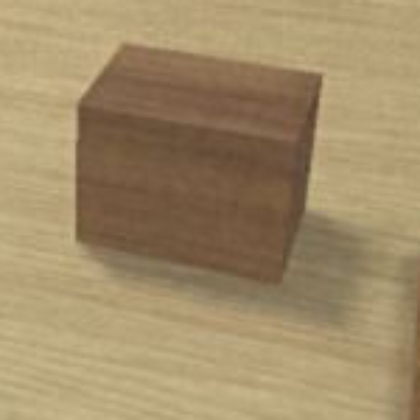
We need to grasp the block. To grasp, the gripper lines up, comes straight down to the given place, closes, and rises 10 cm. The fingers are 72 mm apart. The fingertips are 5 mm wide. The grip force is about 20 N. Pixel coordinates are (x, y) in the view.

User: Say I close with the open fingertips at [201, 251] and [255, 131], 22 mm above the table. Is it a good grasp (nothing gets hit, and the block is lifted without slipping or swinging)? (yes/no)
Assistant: yes
